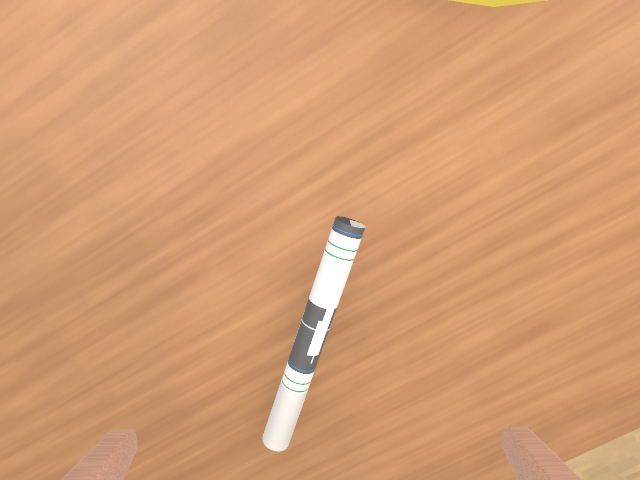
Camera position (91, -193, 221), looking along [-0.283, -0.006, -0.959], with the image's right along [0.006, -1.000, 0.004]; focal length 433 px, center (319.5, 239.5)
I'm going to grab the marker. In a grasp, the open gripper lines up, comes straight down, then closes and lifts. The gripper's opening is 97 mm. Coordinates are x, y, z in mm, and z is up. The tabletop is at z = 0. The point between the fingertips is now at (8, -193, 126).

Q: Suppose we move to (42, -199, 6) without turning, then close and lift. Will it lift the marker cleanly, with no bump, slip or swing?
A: No

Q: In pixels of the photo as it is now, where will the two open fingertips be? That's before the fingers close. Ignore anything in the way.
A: (234, 213) and (424, 212)

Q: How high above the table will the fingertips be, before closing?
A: 6 mm

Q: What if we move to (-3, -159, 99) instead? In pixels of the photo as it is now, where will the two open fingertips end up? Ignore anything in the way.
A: (69, 408) and (361, 406)
